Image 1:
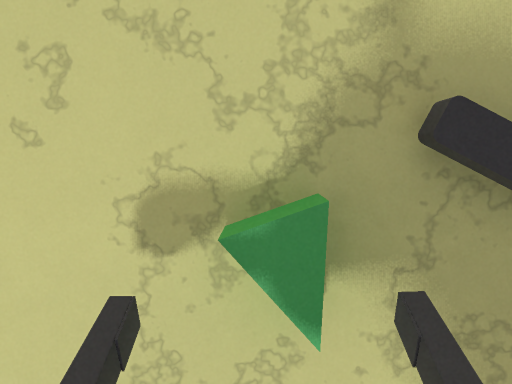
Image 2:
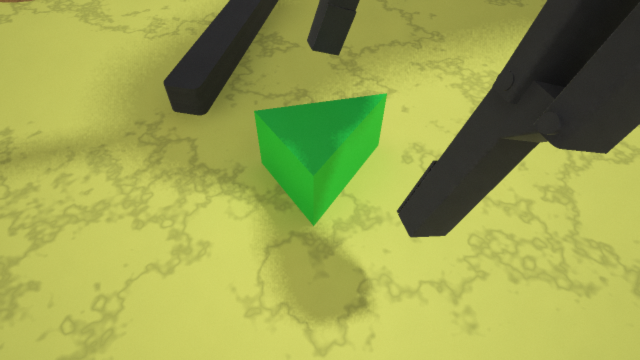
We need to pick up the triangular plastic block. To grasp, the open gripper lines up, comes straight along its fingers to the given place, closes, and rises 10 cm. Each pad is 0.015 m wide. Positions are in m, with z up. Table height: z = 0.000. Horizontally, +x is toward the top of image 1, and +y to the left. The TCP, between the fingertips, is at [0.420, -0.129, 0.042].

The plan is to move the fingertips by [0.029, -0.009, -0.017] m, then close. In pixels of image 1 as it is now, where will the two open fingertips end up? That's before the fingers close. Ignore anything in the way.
[169, 230] and [406, 226]

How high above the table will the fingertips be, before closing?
0.025 m

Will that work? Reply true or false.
true
